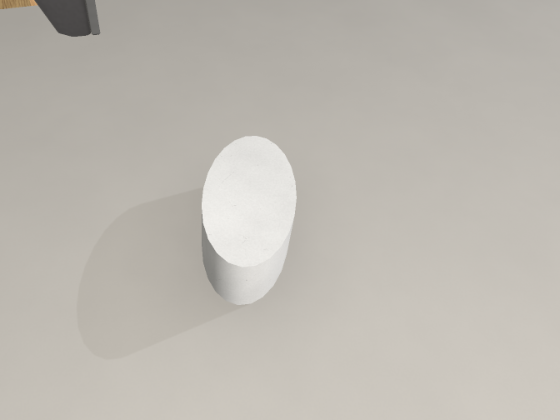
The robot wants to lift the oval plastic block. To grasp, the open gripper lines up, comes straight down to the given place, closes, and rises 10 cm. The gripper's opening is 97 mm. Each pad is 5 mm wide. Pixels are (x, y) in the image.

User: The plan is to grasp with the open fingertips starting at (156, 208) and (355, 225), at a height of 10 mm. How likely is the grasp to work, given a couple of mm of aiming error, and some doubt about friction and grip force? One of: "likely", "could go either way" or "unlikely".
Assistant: likely
